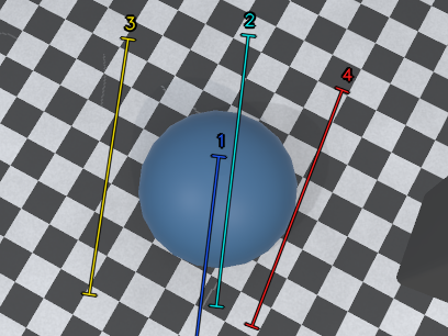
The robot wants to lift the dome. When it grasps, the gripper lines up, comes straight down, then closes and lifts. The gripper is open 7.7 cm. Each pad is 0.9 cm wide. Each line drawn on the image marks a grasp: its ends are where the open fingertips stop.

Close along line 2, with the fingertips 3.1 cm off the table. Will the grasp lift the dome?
No
